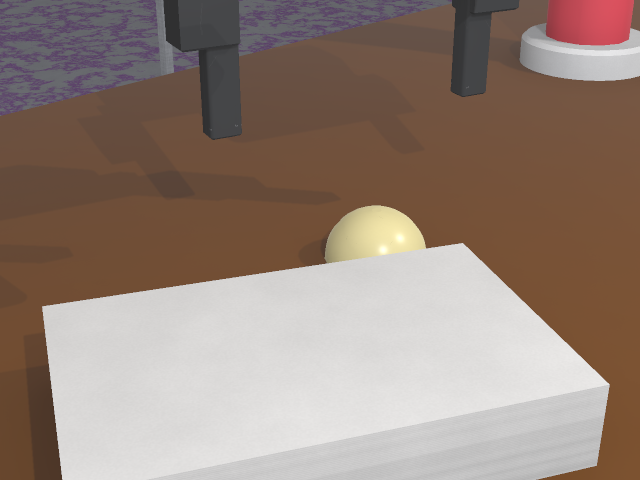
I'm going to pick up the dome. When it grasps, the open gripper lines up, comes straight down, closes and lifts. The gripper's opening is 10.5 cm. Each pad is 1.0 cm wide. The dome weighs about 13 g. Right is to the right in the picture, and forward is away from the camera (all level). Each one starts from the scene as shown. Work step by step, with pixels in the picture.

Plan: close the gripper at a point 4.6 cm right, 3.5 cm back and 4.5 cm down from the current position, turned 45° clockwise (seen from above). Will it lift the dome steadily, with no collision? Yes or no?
Open fingertips: (343, 227) and (599, 260)
Their height above the table: 1.2 cm
Way in: a finger hits the dome at (341, 220).
Answer: No

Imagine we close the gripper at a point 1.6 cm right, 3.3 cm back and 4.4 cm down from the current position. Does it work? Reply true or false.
Open fingertips: (277, 267) and (495, 215)
Their height above the table: 1.2 cm
Way in: clear.
The fingers overlap it by 0.9 cm from their tips.
They meet a corner or a slope.
That's too steep for friction to hold.
Answer: false

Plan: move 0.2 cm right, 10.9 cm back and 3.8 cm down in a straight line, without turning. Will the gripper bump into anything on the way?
Path of the gripper's tip: (352, 112) to (367, 324)
Height above the table: 5.7 cm to 1.8 cm
After 8.5 cm, a finger hits the box at (218, 285).
Answer: Yes.
